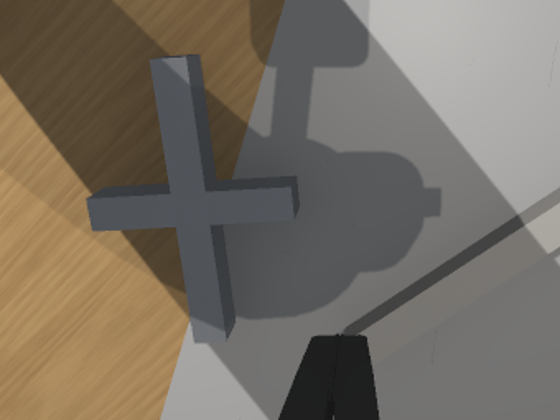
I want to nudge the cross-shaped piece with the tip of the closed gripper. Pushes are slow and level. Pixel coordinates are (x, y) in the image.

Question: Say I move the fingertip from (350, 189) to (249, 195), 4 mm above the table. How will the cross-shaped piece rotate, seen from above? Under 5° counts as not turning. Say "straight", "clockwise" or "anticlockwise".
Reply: straight
